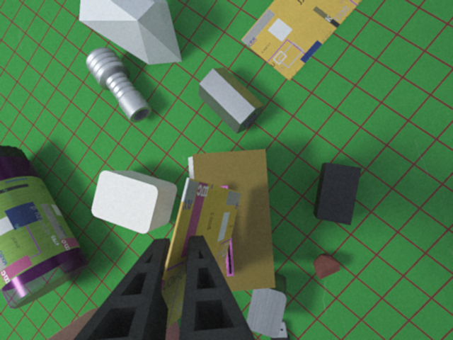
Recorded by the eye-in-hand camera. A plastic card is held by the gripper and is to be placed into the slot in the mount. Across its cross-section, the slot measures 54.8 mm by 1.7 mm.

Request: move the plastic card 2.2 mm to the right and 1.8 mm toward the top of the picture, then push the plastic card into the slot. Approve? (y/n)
No. That move goes the wrong way. Tilt the plastic card's back end 16 deg to the right and 7 deg toward the bottom of the picture, pivoting on its tip. Roll it 17 deg anticlockwise, as seen from its back end. Shift the plastic card 2.2 mm to the left and 1.8 mm toward the top of the picture. Then guide it straight in.

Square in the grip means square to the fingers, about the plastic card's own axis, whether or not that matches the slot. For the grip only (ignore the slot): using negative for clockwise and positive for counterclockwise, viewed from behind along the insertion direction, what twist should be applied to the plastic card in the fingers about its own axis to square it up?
18°

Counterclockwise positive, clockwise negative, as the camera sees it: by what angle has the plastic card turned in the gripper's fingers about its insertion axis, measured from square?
-18°

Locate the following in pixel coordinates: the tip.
(231, 234)

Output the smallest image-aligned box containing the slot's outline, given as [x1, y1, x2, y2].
[223, 188, 231, 273]

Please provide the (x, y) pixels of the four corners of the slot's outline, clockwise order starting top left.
(223, 189), (225, 188), (231, 272), (229, 273)

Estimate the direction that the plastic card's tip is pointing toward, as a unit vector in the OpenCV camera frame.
[0.25, 0.14, 0.96]

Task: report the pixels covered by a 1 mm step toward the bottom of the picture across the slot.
1.6

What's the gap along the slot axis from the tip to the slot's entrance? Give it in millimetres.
Can't tell exactly from nearly end-on: roughly 0 to 14 mm. A side view would help.

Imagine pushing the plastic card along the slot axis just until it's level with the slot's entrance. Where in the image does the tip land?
(231, 233)

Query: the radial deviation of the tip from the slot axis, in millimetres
2.8 mm
